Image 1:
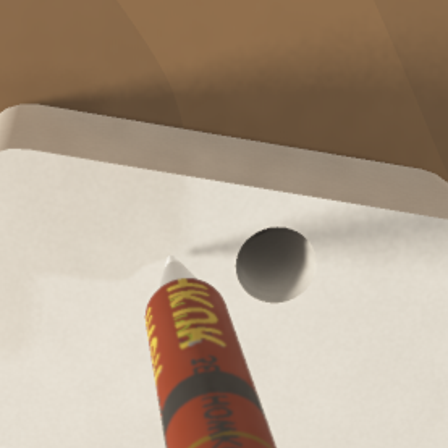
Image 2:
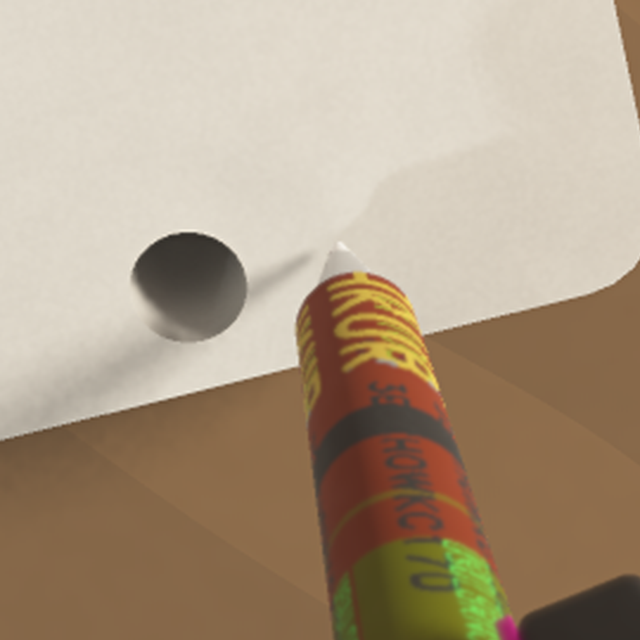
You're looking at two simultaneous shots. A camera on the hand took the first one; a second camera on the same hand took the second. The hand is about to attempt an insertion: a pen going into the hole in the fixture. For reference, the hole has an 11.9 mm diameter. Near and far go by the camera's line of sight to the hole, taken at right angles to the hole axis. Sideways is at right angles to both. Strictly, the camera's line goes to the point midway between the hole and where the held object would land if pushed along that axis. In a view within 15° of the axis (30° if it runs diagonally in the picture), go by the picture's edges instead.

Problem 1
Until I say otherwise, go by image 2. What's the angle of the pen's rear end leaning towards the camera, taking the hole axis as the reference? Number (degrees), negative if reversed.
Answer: 0.3

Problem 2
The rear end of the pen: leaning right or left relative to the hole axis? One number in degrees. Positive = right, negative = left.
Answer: -0.9

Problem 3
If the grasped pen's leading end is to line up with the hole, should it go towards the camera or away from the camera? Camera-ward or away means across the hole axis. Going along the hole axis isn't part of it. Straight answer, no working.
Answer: away

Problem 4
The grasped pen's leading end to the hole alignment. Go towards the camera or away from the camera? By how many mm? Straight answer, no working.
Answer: away, 3 mm

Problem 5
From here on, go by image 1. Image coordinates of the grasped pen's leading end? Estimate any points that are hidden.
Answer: (171, 258)

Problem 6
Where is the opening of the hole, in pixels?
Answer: (276, 265)

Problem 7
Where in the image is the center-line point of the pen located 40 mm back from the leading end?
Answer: (204, 389)

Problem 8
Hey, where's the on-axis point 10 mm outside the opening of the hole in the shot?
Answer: (288, 290)

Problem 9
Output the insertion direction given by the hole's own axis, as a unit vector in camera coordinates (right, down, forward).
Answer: [0.00, -0.24, 0.97]

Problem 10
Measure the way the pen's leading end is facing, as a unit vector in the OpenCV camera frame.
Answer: [-0.01, -0.25, 0.97]

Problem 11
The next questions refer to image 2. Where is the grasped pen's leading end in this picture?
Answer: (337, 246)

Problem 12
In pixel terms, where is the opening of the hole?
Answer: (188, 287)

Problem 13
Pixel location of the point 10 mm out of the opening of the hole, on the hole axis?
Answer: (188, 327)

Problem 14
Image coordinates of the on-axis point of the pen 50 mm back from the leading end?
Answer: (393, 500)

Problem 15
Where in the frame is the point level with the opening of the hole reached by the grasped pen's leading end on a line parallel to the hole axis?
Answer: (336, 240)

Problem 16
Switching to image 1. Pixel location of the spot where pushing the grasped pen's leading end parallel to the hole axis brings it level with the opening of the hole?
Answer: (170, 254)
